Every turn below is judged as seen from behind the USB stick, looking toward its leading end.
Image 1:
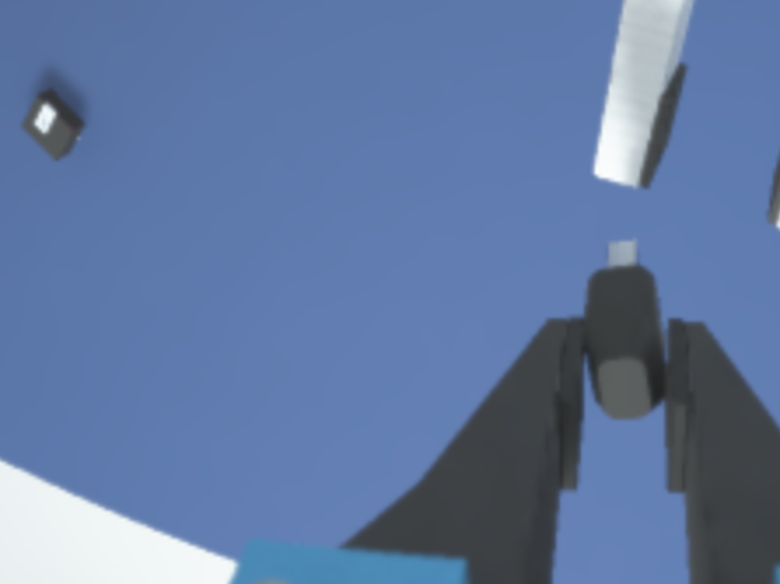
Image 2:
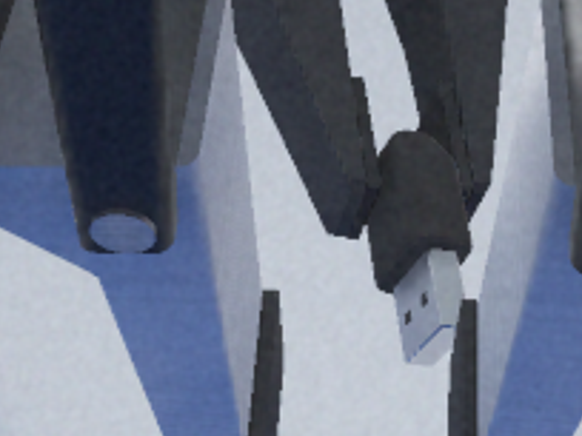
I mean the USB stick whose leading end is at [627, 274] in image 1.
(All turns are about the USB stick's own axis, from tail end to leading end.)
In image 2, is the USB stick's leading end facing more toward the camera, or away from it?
toward
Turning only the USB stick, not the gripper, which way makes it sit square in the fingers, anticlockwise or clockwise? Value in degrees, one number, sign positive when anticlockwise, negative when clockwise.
-9
